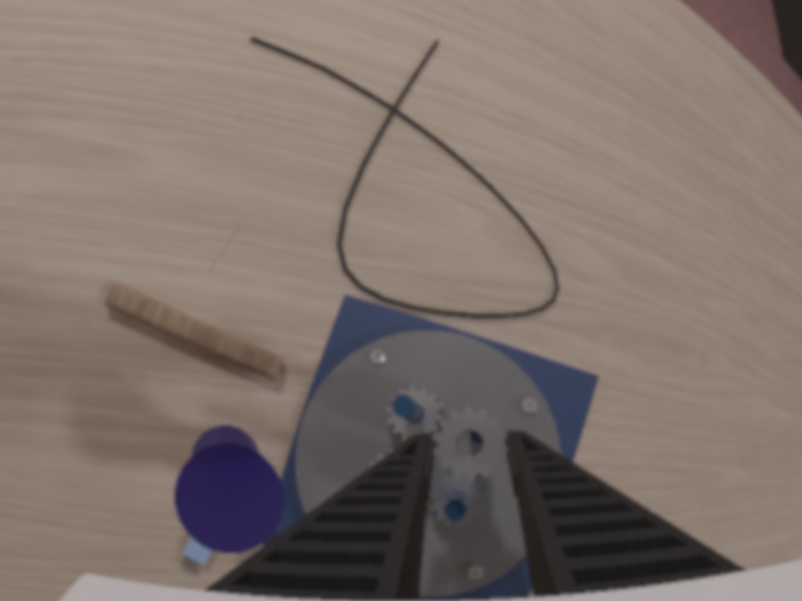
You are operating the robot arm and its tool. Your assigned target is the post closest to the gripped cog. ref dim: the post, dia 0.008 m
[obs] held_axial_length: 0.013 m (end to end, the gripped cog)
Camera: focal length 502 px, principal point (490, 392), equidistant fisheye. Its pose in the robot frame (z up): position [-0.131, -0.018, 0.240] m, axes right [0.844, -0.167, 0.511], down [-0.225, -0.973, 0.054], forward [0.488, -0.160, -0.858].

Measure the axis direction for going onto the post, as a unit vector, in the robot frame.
[0.42, -0.27, -0.87]

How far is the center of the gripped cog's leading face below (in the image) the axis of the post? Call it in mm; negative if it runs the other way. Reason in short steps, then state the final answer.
Leading end at (470, 443), post at (481, 431)
Gap along the axis ≈ 1.5 mm
Pushed straight on, it lands at (470, 444)
Its miss has a component of 12.7 px toward the bottom of the picture
Scale that way ≈ 2.85 px/mm
Offset = 12.7 / 2.85 = 4.5 mm
Answer: +4.5

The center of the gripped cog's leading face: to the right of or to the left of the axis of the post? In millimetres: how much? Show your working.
Leading end at (470, 443), post at (481, 431)
Gap along the axis ≈ 1.5 mm
Pushed straight on, it lands at (470, 444)
Its miss has a component of 11.0 px to the left
Scale that way ≈ 2.86 px/mm
Offset = 11.0 / 2.86 = 3.8 mm
Answer: Left, 3.8 mm

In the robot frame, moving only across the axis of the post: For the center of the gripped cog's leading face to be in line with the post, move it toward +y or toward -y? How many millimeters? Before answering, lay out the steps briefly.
Move to the right ≈ 3.8 mm, along [0.86, -0.18, 0.48]
Move toward the bottom of the picture ≈ -4.4 mm, along [-0.28, -0.95, 0.15]
y: 3.8 × -0.18 + -4.4 × -0.95 = 3.5 mm
Answer: +y, 3.5 mm

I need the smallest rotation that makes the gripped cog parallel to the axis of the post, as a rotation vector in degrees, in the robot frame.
[0, 0, 0]

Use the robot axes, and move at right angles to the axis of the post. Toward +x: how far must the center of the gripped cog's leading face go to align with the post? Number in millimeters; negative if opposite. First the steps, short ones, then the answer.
Move to the right ≈ 3.8 mm, along [0.86, -0.18, 0.48]
Move toward the bottom of the picture ≈ -4.4 mm, along [-0.28, -0.95, 0.15]
x: 3.8 × 0.86 + -4.4 × -0.28 = 4.5 mm
Answer: +4.5

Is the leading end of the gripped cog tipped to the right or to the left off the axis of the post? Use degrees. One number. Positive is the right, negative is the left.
0
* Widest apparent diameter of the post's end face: 23 px
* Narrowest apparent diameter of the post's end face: 23 px
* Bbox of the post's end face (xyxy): [469, 419, 492, 442]
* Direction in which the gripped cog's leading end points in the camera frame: [-0.04, 0.12, 0.99]
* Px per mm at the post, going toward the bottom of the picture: 2.9
